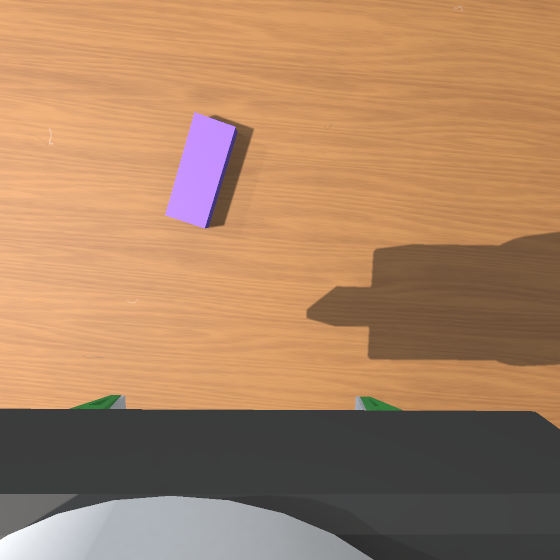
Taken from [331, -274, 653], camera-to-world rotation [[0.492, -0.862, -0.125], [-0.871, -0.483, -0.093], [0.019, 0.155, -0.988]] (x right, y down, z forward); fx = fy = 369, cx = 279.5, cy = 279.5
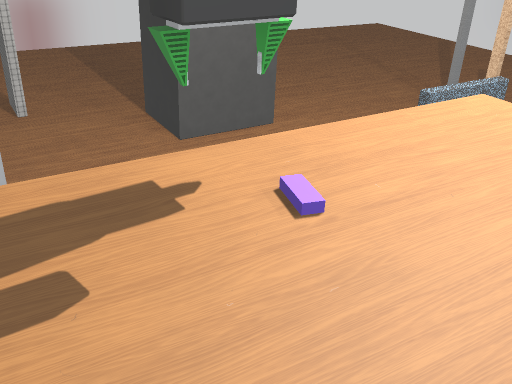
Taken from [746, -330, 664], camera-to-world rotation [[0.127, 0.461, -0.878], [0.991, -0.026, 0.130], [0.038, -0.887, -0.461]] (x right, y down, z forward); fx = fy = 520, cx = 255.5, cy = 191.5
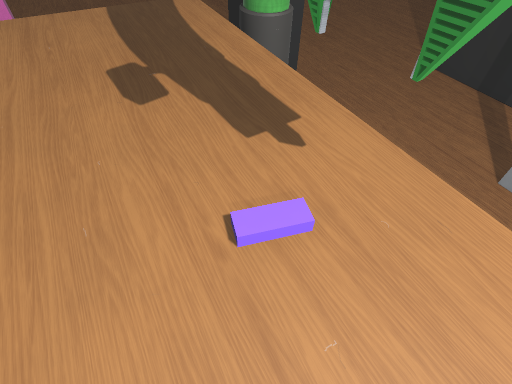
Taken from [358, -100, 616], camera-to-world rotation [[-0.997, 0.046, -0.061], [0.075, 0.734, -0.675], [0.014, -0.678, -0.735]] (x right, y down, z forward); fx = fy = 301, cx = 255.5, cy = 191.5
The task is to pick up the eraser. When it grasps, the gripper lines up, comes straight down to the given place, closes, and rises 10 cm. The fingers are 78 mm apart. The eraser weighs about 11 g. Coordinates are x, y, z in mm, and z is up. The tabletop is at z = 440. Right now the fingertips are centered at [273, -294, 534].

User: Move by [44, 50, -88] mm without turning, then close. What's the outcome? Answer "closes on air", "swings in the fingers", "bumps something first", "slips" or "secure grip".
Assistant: secure grip

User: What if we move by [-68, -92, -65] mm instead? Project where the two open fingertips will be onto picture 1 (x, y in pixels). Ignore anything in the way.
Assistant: [268, 520] and [406, 520]

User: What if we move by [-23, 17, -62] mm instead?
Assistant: [123, 365] and [277, 366]

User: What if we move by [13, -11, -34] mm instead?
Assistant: [194, 351] and [375, 352]

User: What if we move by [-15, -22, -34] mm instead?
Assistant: [186, 415] and [362, 416]
